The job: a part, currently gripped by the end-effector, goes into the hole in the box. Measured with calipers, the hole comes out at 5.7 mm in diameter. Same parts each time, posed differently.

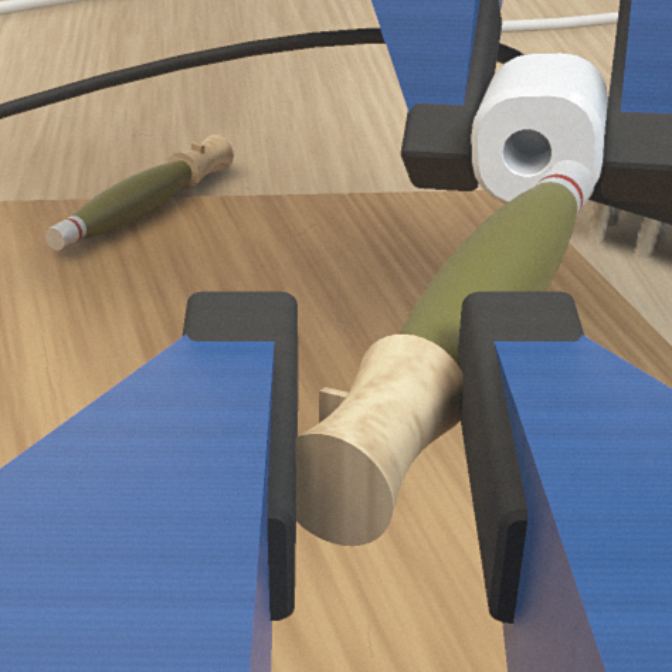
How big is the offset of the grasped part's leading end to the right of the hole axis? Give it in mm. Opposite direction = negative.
6

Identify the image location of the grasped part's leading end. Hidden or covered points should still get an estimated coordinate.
(570, 182)

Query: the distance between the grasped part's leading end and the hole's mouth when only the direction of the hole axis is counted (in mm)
8

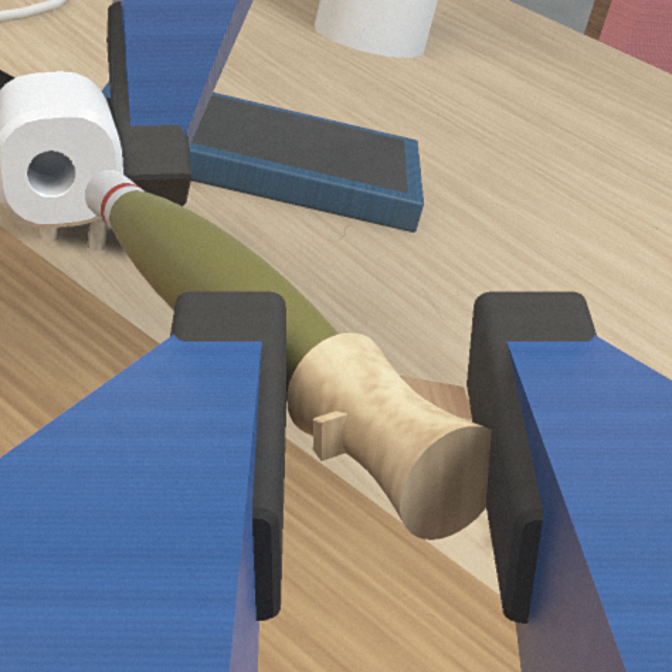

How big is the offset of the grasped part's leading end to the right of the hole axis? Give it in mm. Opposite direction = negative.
6

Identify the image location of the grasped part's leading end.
(106, 192)

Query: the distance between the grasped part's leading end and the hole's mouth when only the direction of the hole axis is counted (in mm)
11

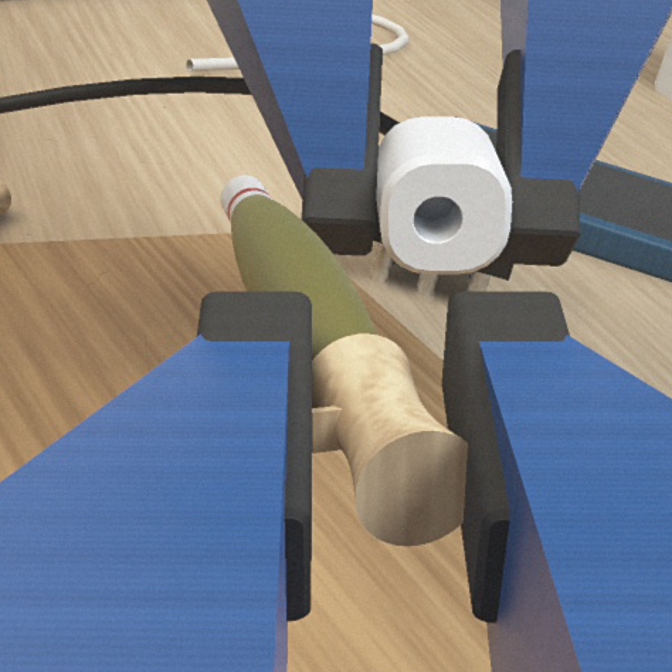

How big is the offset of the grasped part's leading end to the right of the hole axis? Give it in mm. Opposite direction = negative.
-23

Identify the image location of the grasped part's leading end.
(242, 196)

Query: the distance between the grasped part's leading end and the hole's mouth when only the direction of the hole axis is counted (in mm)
1

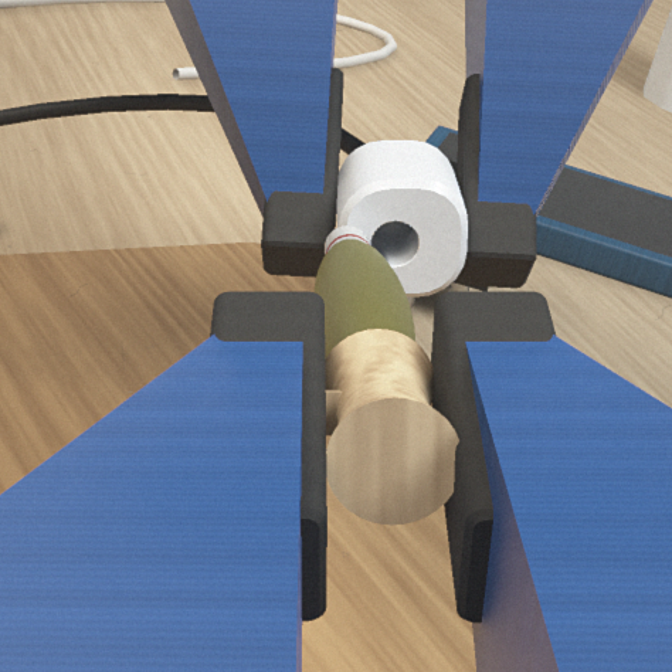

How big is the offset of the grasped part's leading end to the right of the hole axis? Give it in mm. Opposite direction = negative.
-6

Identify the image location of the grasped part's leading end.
(347, 247)

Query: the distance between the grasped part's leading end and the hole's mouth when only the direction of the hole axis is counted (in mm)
1

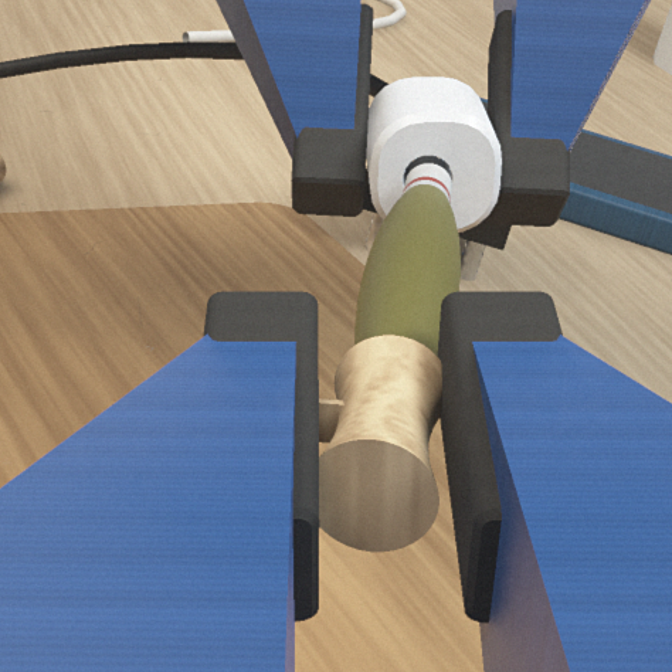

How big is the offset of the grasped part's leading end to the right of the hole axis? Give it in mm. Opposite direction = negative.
0

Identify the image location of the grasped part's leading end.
(428, 184)

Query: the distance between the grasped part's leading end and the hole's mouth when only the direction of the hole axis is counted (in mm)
2

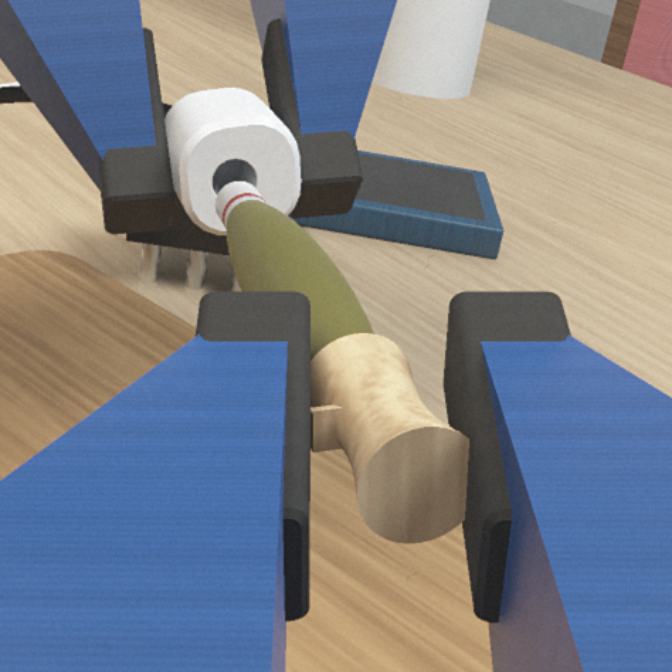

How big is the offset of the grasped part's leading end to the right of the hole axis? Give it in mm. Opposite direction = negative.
-2

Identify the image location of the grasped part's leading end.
(237, 202)

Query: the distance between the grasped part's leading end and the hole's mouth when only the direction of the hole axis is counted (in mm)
10

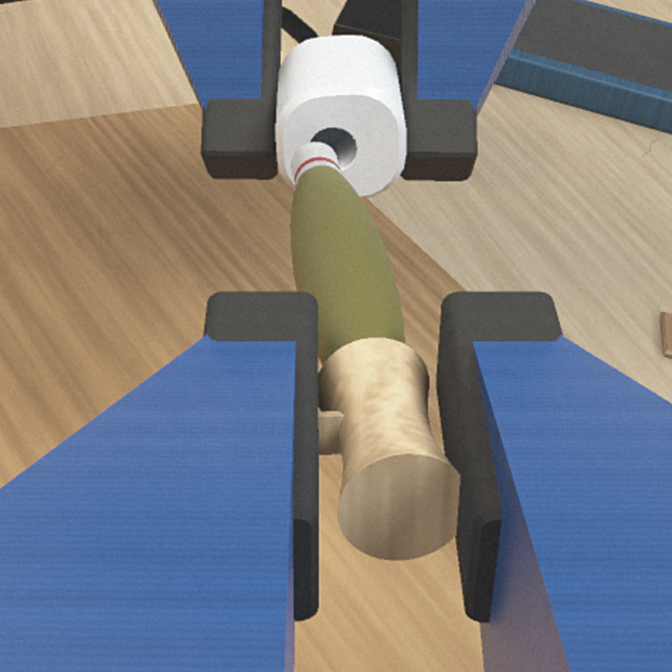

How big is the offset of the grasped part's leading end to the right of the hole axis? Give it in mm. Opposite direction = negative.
-2

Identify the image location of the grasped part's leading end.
(314, 163)

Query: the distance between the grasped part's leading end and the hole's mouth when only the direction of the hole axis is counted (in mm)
3

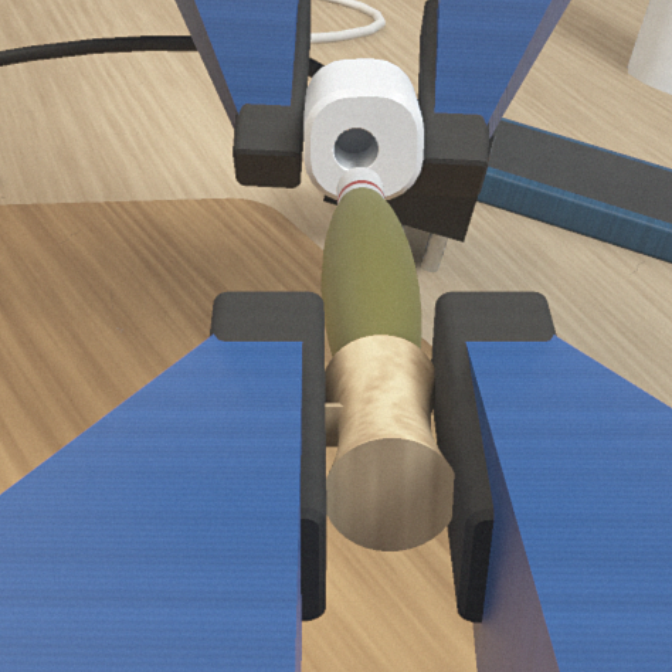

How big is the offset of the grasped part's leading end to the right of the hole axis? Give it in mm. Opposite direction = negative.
0

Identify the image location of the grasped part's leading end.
(359, 188)

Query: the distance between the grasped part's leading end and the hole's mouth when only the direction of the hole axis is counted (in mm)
15
